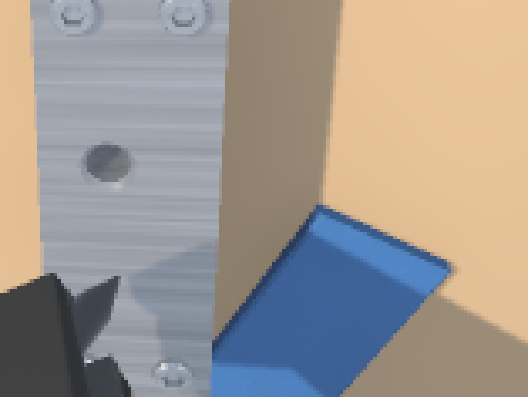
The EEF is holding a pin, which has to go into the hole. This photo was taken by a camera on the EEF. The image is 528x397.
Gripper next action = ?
Swing the pin's rear end 22 degrees to the right and 2 degrees further from the camera, pivoting on its leading end. Move the pin 3 mm to the left and 9 mm nearer to the camera. Then push it straight in.
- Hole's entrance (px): (107, 167)
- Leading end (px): (117, 278)
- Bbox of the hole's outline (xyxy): [85, 148, 130, 185]
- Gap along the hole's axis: 12 mm
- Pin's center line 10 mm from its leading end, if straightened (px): (113, 329)
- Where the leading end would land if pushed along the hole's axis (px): (122, 224)
